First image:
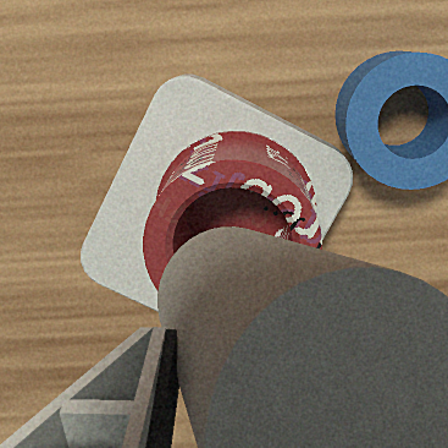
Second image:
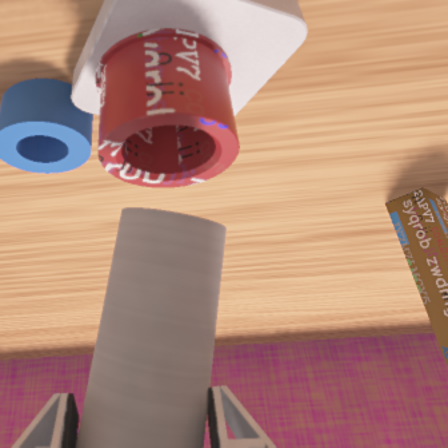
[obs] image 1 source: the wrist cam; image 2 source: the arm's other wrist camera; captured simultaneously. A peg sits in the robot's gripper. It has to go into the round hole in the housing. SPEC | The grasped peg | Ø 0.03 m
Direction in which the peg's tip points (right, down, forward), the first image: [-0.24, 0.07, 0.97]
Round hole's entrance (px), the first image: (232, 248)
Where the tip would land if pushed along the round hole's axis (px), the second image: (168, 151)
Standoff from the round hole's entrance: 22.5 mm
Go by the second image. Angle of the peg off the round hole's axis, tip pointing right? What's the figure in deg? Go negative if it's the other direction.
12.9
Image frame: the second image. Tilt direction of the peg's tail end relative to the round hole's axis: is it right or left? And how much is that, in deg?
Left, 12.9°
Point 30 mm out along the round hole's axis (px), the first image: (227, 302)
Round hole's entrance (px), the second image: (168, 155)
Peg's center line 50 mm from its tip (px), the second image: (141, 429)
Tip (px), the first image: (228, 297)
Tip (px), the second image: (173, 219)
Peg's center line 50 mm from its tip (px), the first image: (301, 368)
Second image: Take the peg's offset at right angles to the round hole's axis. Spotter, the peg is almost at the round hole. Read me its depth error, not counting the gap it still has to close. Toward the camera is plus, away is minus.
+2.5 mm
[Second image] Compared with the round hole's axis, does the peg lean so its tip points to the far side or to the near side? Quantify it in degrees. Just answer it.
Near side, 15.6°
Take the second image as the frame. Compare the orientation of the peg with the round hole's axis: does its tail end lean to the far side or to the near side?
Far side
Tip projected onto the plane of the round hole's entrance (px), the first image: (232, 257)
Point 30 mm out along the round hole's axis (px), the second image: (175, 249)
